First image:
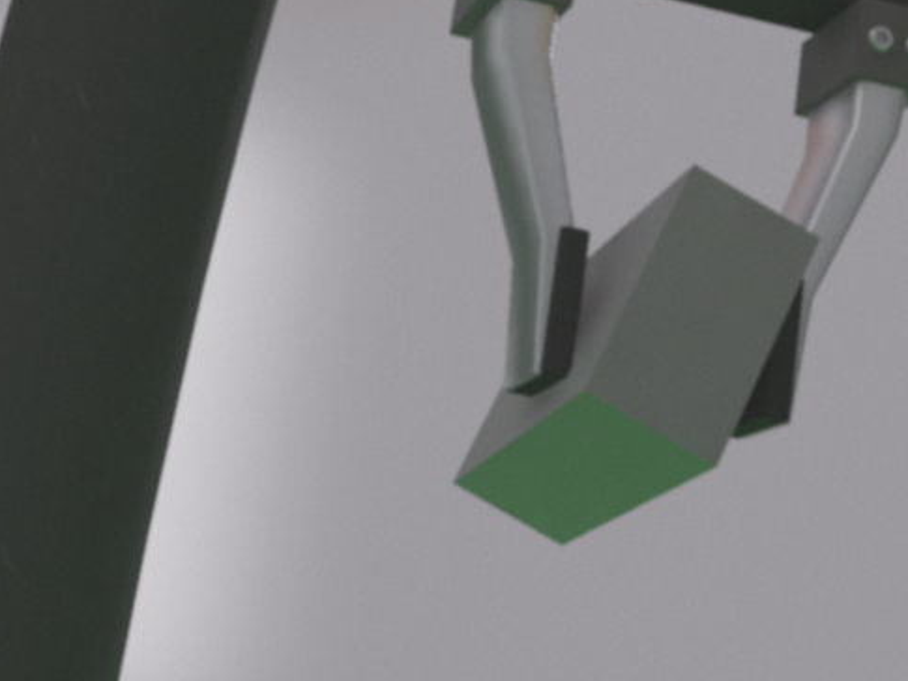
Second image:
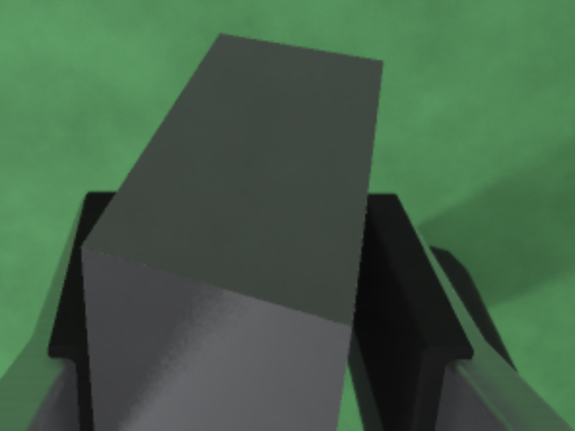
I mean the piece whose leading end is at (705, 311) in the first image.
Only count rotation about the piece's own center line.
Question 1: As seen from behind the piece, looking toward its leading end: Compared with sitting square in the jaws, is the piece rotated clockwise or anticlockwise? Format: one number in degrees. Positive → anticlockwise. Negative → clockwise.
+19.2
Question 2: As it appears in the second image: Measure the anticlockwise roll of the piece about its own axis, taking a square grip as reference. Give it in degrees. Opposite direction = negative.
-19.2
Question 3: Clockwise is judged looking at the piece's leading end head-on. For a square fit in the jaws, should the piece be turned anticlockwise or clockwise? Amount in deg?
Anticlockwise, 19.2°
